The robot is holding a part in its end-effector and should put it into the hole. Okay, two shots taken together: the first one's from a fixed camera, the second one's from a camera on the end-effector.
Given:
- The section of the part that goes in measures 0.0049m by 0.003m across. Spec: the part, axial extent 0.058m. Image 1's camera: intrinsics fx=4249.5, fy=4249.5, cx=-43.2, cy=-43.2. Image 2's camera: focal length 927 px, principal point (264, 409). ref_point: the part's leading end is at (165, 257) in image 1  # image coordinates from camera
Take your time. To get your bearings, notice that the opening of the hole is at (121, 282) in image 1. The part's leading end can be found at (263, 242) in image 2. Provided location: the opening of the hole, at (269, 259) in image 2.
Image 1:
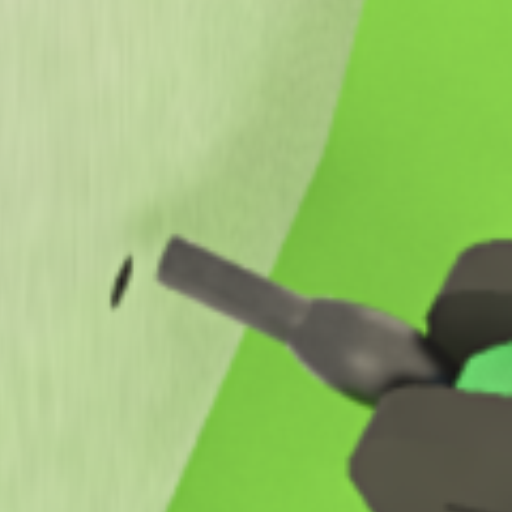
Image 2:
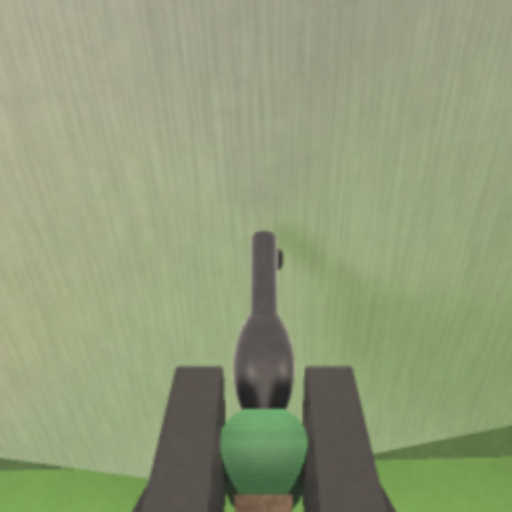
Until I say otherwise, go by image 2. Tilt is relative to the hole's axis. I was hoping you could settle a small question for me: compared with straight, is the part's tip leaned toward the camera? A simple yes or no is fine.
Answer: Yes
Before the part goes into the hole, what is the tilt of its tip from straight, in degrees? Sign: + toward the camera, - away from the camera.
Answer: +3°
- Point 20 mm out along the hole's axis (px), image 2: (273, 394)
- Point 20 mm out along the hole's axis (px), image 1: (364, 387)
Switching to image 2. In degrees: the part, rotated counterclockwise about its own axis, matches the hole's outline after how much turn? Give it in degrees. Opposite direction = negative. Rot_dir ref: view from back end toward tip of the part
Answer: 0
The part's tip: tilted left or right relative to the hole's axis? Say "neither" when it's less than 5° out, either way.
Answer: neither
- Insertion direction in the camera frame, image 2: [-0.02, -0.87, 0.49]
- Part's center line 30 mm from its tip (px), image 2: (263, 476)
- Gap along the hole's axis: 4 mm
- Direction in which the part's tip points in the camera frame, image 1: [-0.88, -0.41, 0.23]
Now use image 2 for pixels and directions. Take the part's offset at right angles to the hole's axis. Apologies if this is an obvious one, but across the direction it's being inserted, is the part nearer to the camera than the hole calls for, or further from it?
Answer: nearer
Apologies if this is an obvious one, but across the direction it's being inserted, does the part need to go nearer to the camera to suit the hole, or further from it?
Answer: further
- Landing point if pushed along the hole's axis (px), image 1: (119, 237)
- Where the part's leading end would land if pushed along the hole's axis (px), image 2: (263, 218)
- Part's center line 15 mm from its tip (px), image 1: (349, 346)
